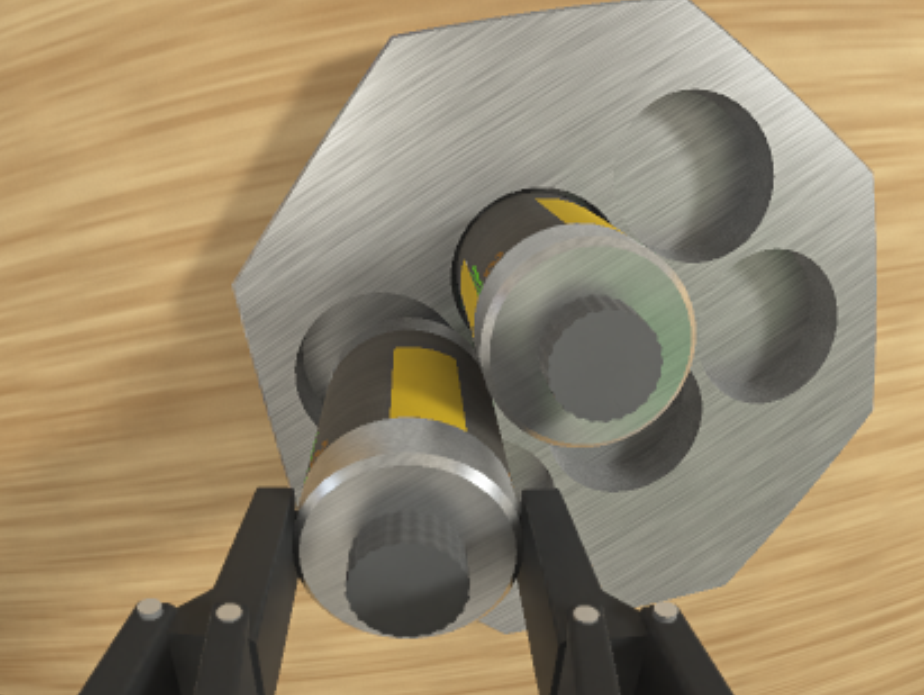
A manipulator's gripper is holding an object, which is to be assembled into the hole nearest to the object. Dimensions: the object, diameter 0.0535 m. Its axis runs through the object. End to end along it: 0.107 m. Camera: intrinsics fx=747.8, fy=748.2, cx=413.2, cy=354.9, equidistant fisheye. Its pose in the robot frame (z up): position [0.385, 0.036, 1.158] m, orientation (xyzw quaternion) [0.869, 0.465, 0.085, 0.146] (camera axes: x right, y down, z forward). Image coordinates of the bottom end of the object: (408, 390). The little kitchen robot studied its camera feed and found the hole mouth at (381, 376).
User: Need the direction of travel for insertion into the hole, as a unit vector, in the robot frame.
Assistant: [0.00, 0.00, -1.00]
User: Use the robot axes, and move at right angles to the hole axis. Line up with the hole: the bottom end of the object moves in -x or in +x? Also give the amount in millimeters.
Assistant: -x, 9.1 mm
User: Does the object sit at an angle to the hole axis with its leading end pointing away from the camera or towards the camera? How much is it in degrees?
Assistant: Towards, 2°
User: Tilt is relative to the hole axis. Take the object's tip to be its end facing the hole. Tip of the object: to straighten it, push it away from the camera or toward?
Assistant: Away
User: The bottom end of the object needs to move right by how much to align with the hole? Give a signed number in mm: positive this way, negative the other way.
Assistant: -9.5
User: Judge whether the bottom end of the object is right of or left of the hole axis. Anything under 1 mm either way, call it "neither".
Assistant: Right
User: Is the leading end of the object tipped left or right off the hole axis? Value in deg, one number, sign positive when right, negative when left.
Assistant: 0
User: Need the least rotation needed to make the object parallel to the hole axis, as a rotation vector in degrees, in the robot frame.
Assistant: [-1, -1, 0]
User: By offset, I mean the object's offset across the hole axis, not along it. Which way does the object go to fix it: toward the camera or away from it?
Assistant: Toward the camera, 4.4 mm.
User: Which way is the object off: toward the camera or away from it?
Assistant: Away from the camera, 4.4 mm.
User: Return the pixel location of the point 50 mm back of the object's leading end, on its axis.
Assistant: (408, 463)
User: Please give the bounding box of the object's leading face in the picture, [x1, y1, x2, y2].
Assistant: [336, 321, 481, 454]
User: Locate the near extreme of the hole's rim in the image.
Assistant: (383, 292)
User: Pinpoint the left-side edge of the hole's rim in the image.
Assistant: (295, 374)
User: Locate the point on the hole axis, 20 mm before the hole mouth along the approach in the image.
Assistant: (379, 399)
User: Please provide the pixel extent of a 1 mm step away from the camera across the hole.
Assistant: 2.8
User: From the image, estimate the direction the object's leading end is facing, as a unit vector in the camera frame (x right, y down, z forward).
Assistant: [0.00, -0.36, 0.93]
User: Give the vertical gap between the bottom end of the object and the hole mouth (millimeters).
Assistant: 0.9 mm
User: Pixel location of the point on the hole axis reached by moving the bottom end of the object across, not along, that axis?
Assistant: (380, 377)
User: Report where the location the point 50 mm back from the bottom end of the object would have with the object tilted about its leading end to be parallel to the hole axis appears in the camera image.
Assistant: (410, 458)
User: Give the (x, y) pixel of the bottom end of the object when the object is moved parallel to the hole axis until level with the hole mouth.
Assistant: (408, 389)
